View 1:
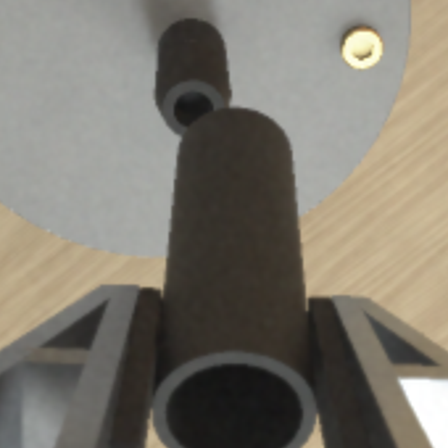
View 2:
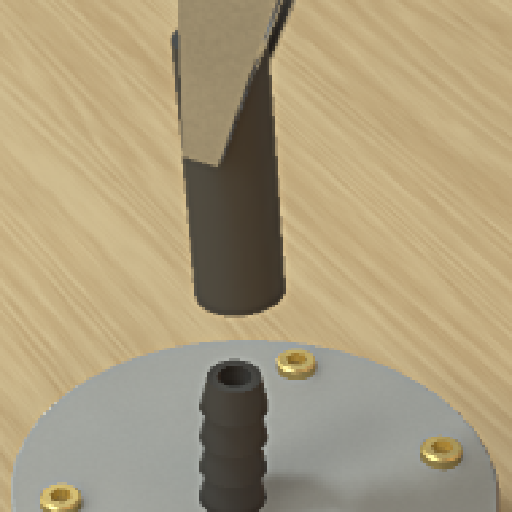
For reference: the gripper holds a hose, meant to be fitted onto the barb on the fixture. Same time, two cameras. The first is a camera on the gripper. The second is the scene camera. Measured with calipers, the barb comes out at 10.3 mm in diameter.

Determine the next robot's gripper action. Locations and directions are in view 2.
Swing the hose's tail end 5° right and 4° closer to the camera, pivoting on its leading end. Shift the hose 0.06 cm left and 0.46 cm farther from the camera. Then slide it straight on.
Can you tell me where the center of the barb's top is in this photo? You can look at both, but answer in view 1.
(193, 110)
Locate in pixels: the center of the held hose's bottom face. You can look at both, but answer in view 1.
(234, 157)
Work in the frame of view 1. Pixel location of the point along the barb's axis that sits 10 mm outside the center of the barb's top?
(194, 140)
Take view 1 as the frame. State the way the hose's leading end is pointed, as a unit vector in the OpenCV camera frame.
[-0.01, -0.54, 0.84]
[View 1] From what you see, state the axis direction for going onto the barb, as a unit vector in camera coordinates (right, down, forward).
[-0.06, -0.46, 0.89]
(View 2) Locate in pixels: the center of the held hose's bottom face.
(240, 293)
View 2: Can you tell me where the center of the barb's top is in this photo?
(234, 376)
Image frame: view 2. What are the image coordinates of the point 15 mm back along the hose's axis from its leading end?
(232, 201)
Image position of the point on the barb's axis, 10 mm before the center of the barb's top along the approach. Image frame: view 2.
(235, 321)
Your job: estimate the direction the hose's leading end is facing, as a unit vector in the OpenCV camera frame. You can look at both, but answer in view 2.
[0.15, 0.82, 0.55]
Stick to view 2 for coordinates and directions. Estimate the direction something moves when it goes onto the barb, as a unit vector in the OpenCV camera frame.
[0.08, 0.78, 0.62]
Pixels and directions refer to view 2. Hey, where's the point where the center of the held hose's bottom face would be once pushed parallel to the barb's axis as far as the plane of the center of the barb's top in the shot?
(238, 395)
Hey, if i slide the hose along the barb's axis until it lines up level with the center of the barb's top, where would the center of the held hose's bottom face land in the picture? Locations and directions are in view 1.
(227, 98)
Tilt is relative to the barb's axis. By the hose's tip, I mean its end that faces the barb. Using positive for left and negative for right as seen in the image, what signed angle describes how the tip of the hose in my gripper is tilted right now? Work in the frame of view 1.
-3°
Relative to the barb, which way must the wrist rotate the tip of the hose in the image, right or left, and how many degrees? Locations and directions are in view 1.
Left, 3 degrees
